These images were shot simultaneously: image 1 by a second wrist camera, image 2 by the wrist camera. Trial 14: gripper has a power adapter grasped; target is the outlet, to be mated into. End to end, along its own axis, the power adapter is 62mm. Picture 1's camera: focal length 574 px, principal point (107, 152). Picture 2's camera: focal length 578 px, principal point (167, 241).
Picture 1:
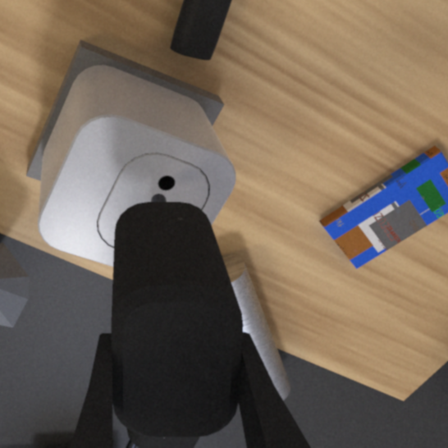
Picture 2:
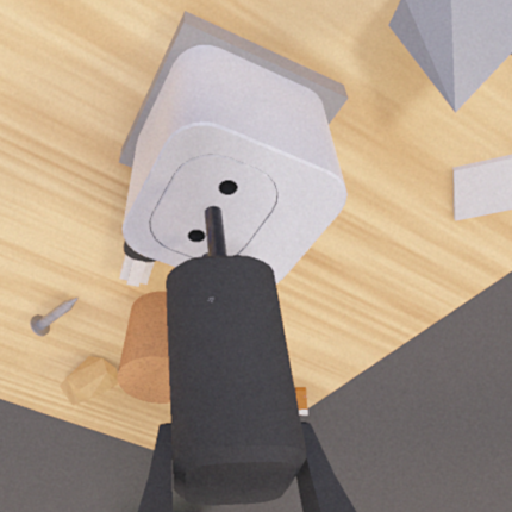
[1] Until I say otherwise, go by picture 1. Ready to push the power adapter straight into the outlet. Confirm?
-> Not yet. Swing the power adapter's tail end 3° right and 11° away from the camera, pivoting on its leading end. Turn it 24° clockwise, as seen from its tail end. Shift the power adapter 1 mm towards the camera. Then slide it straight in.
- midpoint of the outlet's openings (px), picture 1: (152, 208)
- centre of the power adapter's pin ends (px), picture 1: (158, 230)
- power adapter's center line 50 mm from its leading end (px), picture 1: (172, 334)
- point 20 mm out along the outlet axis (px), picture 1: (162, 248)
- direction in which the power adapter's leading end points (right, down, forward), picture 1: [0.03, -0.30, 0.95]
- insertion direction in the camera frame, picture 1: [-0.06, -0.46, 0.89]
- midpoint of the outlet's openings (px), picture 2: (211, 212)
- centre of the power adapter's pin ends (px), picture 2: (210, 233)
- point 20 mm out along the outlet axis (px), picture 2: (211, 264)
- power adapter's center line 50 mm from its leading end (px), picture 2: (230, 426)
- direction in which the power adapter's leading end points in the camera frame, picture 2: [-0.04, -0.80, 0.61]
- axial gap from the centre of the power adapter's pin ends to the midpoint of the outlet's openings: 10 mm
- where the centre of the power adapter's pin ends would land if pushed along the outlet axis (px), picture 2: (211, 209)
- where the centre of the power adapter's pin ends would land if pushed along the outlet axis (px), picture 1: (153, 211)

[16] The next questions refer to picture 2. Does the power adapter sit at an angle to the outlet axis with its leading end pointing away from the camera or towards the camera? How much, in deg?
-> towards, 10°
